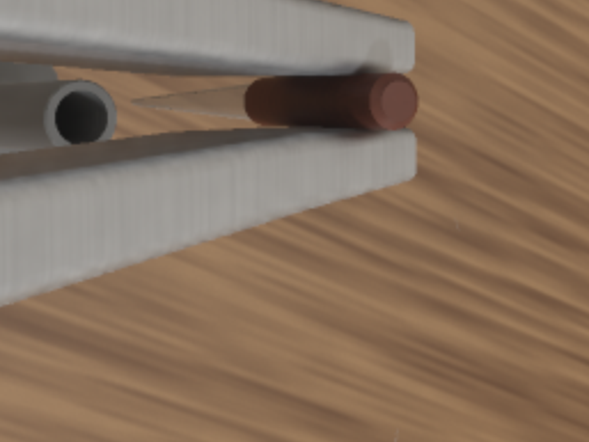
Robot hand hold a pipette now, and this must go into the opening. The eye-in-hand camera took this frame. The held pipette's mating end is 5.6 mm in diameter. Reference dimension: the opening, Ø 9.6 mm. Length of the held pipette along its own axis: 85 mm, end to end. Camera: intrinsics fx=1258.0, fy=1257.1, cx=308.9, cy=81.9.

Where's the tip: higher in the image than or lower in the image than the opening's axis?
higher
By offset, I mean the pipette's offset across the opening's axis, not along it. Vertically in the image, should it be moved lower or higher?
Lower
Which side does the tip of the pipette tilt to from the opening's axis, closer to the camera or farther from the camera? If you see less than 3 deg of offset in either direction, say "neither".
neither
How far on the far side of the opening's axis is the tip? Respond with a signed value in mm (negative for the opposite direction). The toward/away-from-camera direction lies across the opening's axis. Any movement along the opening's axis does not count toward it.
9
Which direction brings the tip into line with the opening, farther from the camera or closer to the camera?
closer
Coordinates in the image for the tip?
(133, 102)
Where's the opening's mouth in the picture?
(81, 117)
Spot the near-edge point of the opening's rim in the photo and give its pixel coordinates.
(54, 117)
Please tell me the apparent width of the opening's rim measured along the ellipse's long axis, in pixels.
55 px
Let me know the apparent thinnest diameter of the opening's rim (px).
53 px
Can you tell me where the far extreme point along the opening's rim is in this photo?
(107, 118)
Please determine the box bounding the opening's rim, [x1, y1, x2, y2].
[54, 90, 107, 145]
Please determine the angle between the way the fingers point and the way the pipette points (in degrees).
66 deg
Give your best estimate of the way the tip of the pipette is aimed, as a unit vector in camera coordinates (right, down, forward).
[-0.48, 0.01, 0.87]
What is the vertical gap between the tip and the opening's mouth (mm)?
1 mm
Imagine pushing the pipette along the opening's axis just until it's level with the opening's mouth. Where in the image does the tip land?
(131, 102)
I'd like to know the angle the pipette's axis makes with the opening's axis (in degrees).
1 deg
